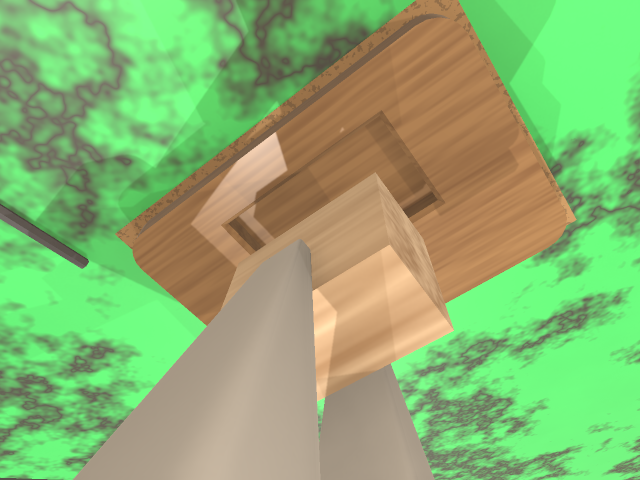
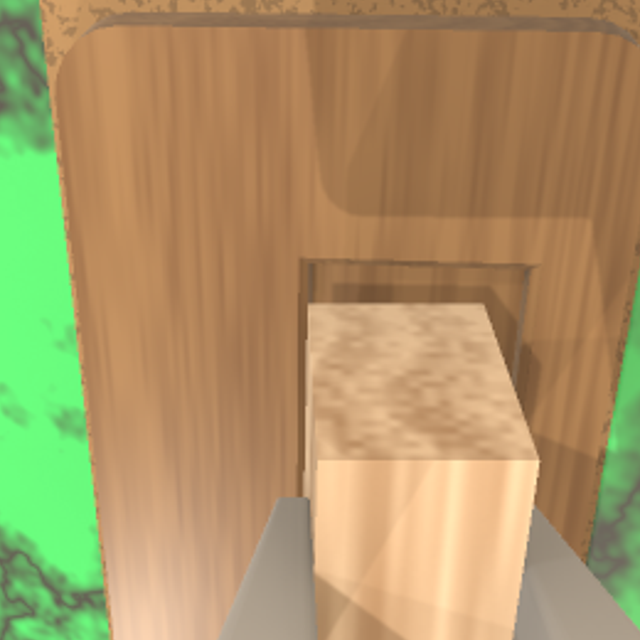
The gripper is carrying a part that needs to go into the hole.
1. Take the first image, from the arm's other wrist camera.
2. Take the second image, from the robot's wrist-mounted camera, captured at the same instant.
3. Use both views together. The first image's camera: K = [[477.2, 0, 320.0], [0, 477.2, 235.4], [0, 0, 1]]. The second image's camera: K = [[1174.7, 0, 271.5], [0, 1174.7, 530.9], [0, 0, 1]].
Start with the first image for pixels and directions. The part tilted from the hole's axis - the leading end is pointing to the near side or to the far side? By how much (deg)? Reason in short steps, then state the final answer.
If it were straight, the part would be seen about 33° from end-on
It's seen about 29° from end-on
Its tail end leans 33 - 29 = 4° to the near side, so its leading end points to the far side
Final answer: Far side, 4 degrees
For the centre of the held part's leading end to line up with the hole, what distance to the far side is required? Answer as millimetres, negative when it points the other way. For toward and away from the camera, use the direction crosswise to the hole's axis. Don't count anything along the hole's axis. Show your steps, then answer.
The first image: leading end at (329, 251), hole at (332, 214)
The second image: leading end at (386, 453), hole at (407, 436)
Let g be the gap along the axis, d the offset away from the first image's camera, and s the offset to the right in the first image
s ≈ -1.5 mm
In the first image it looks 9.8 mm out along the axis: 0.47 g + 0.88 d + 0.01 s = 9.8
In the second image it looks 2.3 mm out along the axis: 0.5 g - 0.52 d + 0.69 s = 2.3
Solving: g = 11.7 mm, d = 4.9 mm
Final answer: -4.9
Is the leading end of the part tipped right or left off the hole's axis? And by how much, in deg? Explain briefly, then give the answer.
Leading end at (329, 251)
30 mm back along its center line: (325, 319)
If it were straight, that would be at (333, 327)
The difference has a component of 6.9 px left
At about 4.73 px/mm, that's 6.9 / 4.73 = 1.5 mm
Its tail end leans asin(1.5 / 30) = 3° that way, so its leading end points right
Final answer: Right, 3 degrees
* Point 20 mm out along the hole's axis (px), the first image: (334, 252)
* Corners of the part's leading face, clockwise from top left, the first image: (238, 262), (375, 172), (423, 239), (289, 318)
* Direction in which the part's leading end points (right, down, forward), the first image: [0.04, -0.45, 0.89]
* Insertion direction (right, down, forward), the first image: [-0.01, -0.51, 0.86]
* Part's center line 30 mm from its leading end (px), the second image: (406, 585)
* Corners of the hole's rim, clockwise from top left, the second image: (308, 267), (531, 273), (492, 580), (304, 571)
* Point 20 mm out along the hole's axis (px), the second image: (408, 511)
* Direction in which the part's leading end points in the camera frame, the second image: [0.00, -0.57, 0.82]
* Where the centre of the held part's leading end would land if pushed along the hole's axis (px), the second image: (386, 412)
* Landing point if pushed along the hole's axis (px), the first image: (327, 229)
